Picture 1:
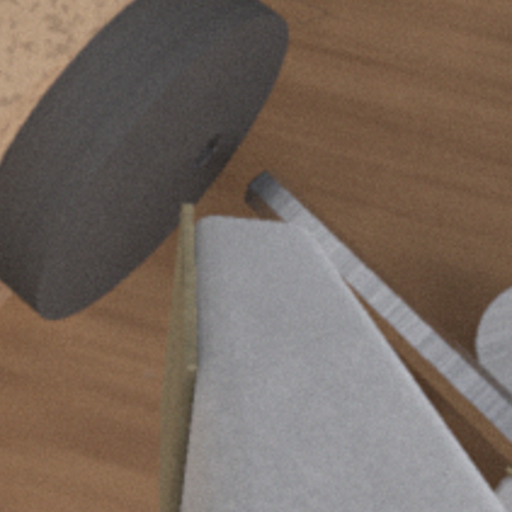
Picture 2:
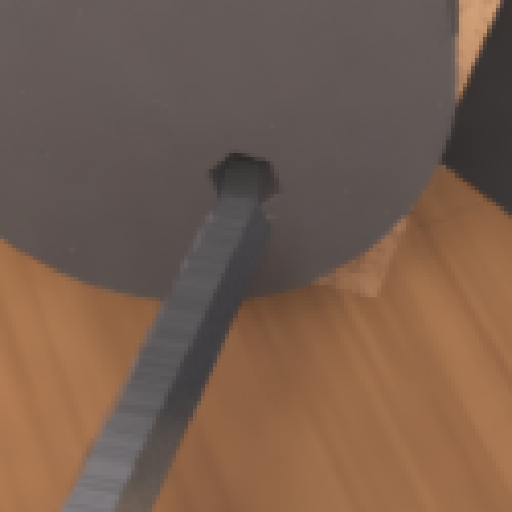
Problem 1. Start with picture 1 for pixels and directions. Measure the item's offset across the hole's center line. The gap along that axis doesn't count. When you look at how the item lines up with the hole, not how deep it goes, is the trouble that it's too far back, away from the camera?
No
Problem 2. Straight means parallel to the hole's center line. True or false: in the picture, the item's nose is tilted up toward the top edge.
True
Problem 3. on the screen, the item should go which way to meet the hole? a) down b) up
a
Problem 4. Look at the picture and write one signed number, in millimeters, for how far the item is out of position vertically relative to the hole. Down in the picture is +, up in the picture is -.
-1.0 mm
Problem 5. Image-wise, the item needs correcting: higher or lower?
Lower
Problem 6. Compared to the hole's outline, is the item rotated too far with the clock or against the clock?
against
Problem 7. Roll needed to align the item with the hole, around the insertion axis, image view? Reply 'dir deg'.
cw 13
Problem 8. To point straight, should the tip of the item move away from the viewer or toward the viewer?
toward
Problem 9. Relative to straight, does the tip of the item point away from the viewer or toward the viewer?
away
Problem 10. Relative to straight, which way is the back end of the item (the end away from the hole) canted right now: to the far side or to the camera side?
Camera side
